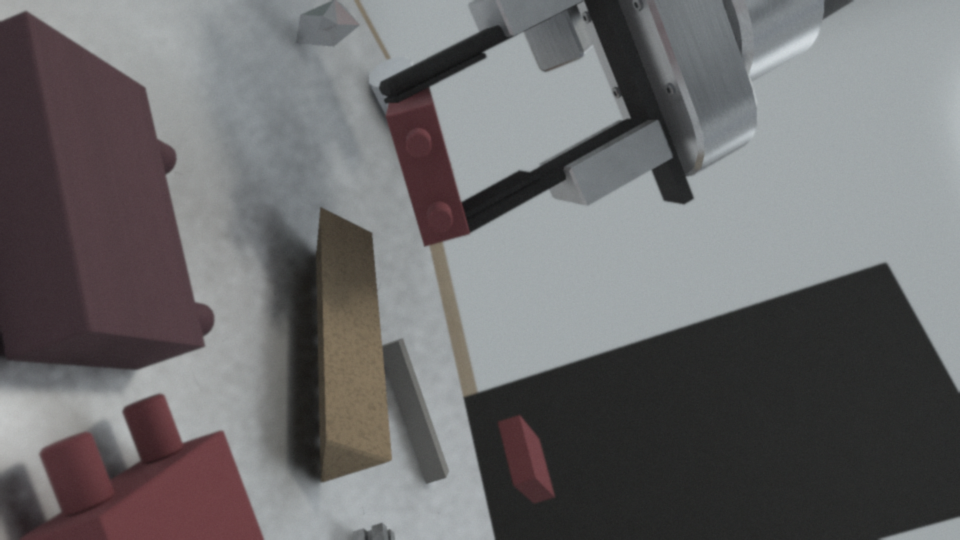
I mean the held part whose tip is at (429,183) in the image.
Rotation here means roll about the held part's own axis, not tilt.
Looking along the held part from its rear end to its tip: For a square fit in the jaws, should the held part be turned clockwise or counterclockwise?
clockwise
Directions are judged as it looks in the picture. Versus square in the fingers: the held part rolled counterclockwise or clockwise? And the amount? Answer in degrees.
10° clockwise
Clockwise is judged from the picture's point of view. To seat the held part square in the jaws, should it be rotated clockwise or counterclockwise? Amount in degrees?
10° counterclockwise
